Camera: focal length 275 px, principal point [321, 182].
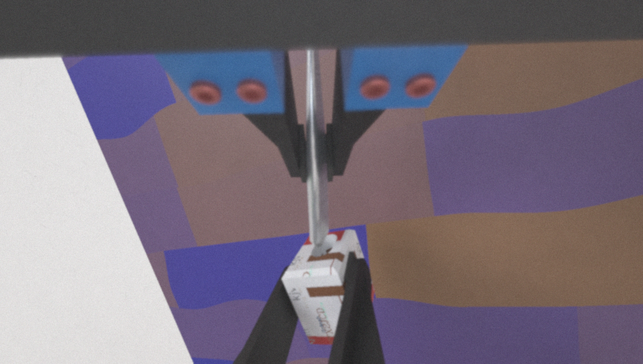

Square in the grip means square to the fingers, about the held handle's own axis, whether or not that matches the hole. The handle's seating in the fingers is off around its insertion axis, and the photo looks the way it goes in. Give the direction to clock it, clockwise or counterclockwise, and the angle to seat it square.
counterclockwise, 24°

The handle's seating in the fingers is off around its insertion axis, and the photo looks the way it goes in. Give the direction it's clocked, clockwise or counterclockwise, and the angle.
clockwise, 24°

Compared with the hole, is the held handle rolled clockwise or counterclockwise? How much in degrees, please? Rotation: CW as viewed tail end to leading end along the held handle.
5° clockwise

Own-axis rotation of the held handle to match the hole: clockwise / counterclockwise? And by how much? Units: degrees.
5° counterclockwise

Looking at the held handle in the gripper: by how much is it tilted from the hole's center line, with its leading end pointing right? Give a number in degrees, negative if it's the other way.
-16

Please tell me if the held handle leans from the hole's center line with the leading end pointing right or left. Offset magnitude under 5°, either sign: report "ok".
Left

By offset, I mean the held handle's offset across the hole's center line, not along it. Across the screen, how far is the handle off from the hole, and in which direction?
1.6 mm to the left

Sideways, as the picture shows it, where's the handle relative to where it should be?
Too far left

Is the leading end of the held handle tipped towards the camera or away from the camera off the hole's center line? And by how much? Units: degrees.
9° away
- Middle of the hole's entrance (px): [324, 244]
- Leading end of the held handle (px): [319, 242]
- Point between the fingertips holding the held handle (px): [316, 161]
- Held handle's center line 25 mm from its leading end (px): [318, 194]
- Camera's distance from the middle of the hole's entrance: 13.9 cm
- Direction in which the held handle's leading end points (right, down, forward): [0.03, 0.93, 0.37]
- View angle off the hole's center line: 63°
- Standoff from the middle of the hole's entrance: 3.6 mm
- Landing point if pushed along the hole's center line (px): [322, 248]
